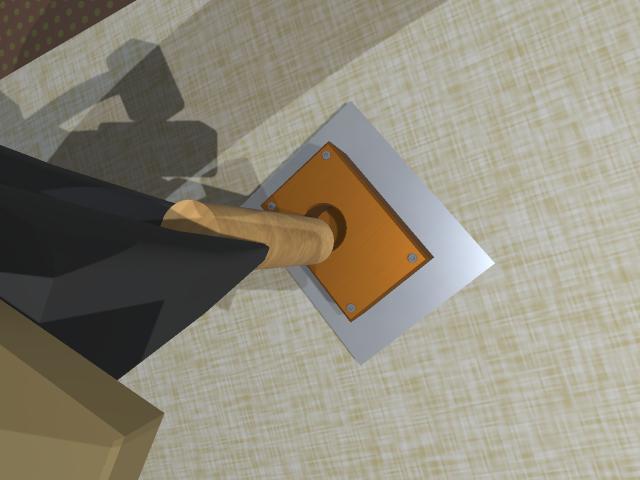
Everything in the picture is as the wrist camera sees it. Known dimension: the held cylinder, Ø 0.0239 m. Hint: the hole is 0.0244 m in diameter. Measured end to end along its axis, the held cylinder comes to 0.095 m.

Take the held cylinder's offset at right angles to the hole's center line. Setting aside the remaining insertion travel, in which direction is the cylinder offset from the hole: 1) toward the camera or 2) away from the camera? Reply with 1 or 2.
2

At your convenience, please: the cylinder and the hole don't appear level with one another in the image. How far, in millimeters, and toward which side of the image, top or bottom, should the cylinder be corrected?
Toward the top, 7 mm

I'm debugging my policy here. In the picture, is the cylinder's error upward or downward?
Downward

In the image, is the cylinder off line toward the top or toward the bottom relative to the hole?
Toward the bottom

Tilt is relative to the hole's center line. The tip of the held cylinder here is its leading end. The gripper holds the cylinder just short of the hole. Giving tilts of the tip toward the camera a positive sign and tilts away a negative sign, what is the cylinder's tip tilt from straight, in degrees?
+5°

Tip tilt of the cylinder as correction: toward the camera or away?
As correction, the tip should be tilted 5° away from the camera.
